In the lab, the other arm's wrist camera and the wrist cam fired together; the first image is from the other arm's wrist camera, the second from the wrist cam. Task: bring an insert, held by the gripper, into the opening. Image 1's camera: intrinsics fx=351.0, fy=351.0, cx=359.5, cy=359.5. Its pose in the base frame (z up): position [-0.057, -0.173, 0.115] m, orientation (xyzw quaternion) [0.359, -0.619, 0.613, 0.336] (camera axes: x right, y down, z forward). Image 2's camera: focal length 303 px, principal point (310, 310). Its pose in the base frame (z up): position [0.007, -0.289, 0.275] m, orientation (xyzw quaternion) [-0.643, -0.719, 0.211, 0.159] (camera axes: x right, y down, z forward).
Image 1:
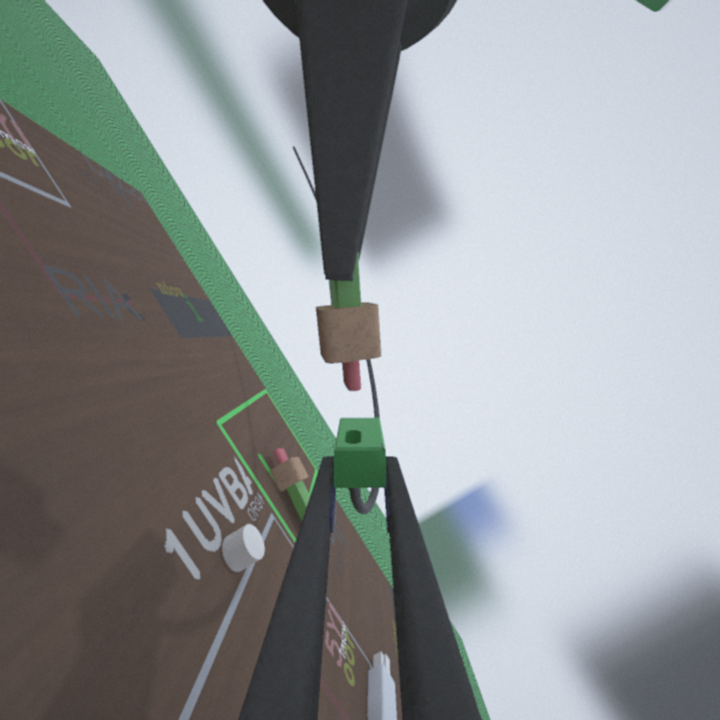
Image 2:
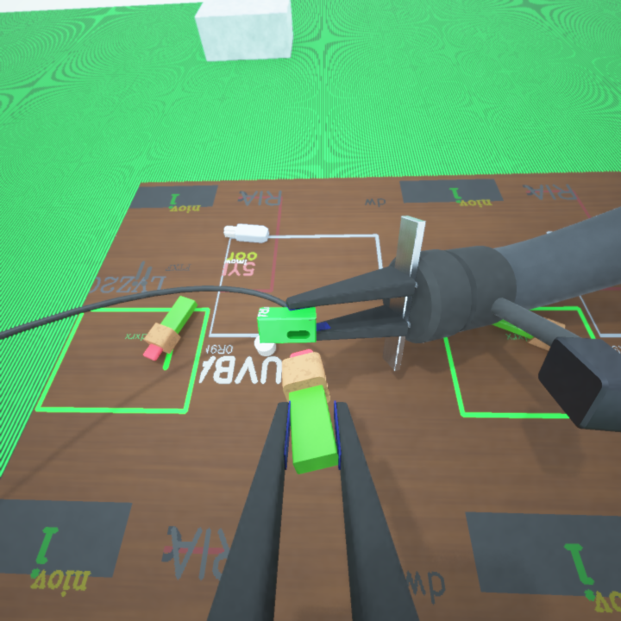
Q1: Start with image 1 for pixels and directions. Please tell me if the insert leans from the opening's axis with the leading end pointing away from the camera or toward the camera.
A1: away
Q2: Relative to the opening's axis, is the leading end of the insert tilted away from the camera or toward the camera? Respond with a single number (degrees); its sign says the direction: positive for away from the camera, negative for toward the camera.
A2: 5
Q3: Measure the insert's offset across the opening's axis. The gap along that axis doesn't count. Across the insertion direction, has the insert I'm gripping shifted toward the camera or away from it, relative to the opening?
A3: It has shifted toward the camera.
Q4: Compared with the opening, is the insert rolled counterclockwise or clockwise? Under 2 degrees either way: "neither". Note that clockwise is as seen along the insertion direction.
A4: counterclockwise
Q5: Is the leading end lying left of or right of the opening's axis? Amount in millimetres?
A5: 0.3 mm left
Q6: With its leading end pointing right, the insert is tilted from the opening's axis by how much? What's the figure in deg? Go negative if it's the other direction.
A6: 4
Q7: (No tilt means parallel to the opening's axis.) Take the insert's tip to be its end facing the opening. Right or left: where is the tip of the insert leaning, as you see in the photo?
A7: right
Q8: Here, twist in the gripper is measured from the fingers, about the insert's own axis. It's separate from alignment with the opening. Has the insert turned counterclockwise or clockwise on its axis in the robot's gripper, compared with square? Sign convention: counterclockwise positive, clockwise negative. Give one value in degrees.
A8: 12
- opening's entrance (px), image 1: (353, 436)
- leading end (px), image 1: (352, 386)
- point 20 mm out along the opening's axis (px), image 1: (353, 388)
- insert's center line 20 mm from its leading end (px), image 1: (348, 336)
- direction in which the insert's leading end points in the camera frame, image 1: [0.08, 0.97, 0.23]
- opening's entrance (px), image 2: (298, 334)
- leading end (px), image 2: (301, 354)
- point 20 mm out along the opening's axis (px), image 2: (298, 352)
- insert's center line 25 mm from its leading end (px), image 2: (305, 385)
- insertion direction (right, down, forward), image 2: [-0.03, -0.47, 0.88]
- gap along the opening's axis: 21.4 mm
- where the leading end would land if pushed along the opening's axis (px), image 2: (301, 335)
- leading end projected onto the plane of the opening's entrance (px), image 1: (352, 438)
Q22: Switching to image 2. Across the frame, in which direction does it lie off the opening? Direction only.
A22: right
